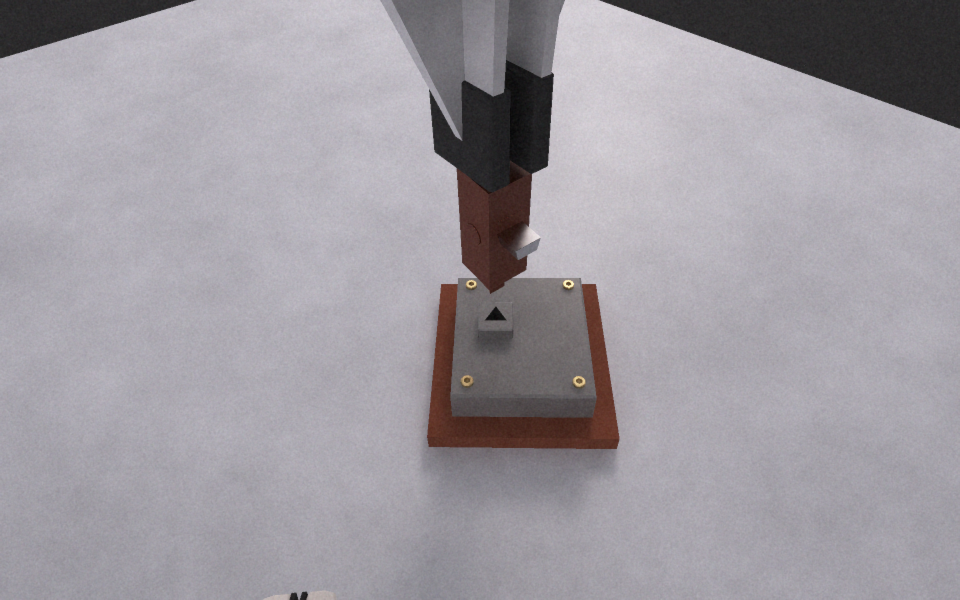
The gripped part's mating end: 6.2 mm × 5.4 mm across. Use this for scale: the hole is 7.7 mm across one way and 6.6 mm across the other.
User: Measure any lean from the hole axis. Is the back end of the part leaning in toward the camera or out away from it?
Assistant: toward

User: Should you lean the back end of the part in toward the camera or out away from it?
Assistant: away

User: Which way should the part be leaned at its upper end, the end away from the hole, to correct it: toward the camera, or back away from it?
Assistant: Back away from it

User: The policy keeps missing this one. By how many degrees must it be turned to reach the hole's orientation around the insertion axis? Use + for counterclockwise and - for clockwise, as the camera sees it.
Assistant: -37°

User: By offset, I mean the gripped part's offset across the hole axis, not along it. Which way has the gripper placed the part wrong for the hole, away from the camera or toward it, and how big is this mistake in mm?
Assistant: Toward the camera, 1 mm.

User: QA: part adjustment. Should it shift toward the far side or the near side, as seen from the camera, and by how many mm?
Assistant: Far side, 1 mm
